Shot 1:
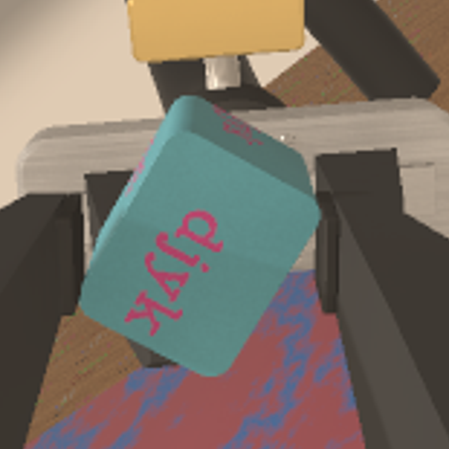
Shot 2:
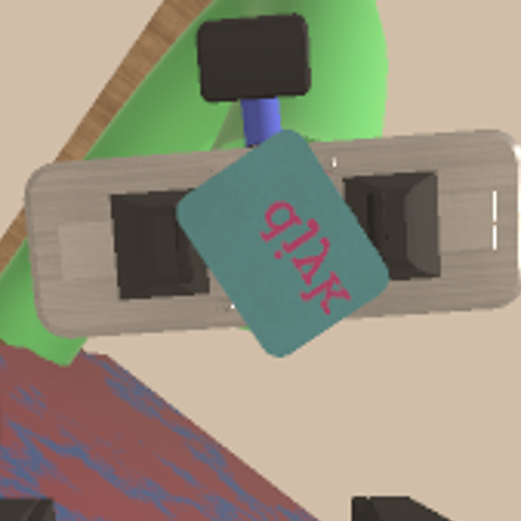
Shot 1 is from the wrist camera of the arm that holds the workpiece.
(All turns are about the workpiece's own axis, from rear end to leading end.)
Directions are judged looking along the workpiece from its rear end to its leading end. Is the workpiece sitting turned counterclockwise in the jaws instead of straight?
No
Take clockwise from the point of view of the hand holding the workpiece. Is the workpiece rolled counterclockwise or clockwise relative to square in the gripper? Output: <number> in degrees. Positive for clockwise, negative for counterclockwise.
29.7
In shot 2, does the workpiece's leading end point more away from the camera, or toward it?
Toward
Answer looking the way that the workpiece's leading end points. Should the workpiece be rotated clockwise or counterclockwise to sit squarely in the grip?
Counterclockwise
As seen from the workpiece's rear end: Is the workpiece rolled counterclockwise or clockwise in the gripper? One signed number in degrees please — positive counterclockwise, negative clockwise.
-29.7
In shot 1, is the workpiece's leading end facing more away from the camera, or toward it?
Away
